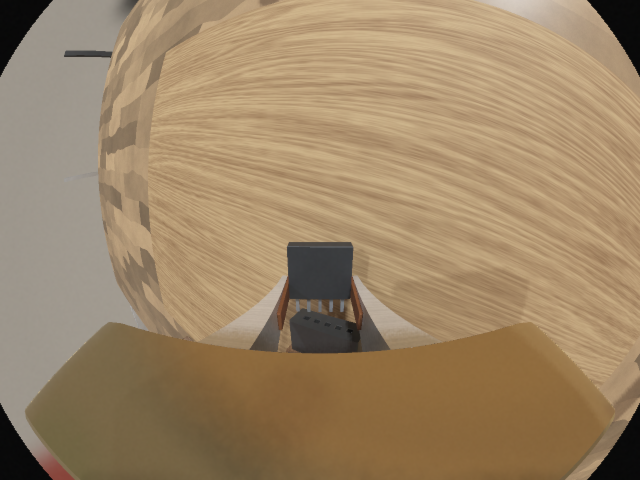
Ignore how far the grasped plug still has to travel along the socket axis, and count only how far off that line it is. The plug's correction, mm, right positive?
3.3 mm
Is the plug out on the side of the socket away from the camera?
Yes
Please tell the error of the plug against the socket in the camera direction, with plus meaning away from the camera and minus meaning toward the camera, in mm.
+9.6 mm
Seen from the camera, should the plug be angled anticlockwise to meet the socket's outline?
No
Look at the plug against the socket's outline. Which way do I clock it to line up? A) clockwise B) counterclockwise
A
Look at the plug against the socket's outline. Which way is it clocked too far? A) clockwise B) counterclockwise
B
